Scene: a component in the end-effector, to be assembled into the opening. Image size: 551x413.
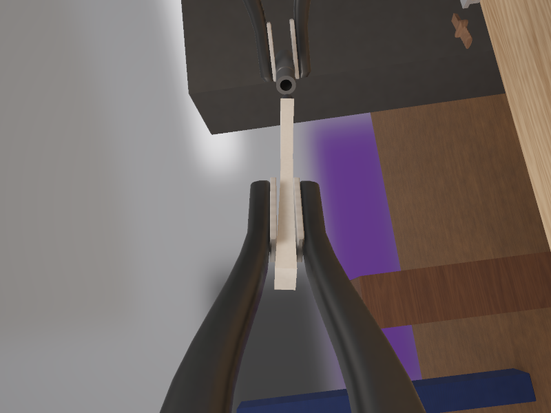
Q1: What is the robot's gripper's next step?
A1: It's lined up and straight, so guide it straight in.
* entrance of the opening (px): (286,85)
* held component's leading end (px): (287,99)
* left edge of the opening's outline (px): (280,85)
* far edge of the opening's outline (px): (286,90)
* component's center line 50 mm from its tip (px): (286,196)
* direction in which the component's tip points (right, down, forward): [0.02, -0.67, 0.74]
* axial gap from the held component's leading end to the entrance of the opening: 11 mm
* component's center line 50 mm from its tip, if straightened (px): (292,192)
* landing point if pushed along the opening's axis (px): (286,85)
